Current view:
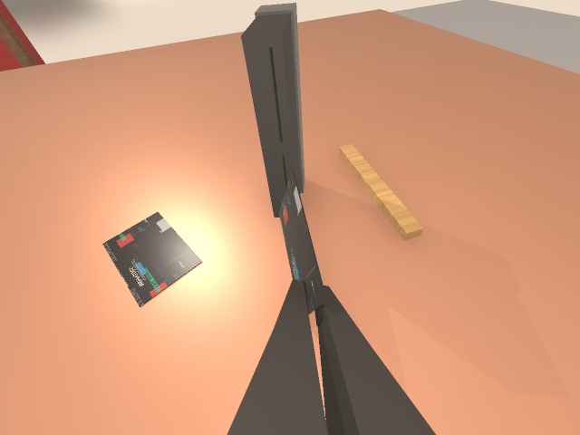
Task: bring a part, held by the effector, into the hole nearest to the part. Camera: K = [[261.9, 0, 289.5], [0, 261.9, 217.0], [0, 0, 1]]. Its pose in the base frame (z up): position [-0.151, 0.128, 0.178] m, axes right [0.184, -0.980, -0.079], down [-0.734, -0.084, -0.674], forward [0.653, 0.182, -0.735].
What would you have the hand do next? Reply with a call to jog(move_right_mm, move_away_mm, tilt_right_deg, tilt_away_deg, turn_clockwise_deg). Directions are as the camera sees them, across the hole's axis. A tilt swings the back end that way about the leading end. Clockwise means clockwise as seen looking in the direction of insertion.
jog(0.0, 0.0, -18, -10, -15)

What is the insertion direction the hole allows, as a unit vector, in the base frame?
[1.00, 0.08, 0.00]

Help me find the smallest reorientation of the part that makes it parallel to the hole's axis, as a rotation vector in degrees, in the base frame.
[-1, 14, -16]

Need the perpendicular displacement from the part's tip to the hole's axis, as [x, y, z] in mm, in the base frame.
[0.0, 0.0, 0.0]

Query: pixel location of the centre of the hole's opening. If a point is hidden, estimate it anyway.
x=286, y=186

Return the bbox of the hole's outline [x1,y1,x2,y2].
[282, 157, 290, 210]

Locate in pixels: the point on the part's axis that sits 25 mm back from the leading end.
x=291, y=222

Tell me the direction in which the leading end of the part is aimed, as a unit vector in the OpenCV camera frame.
[-0.19, -0.85, 0.49]

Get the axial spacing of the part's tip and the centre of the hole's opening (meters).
0.0081

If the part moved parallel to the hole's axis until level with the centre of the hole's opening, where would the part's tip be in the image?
x=286, y=186

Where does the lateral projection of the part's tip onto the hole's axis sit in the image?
x=285, y=193
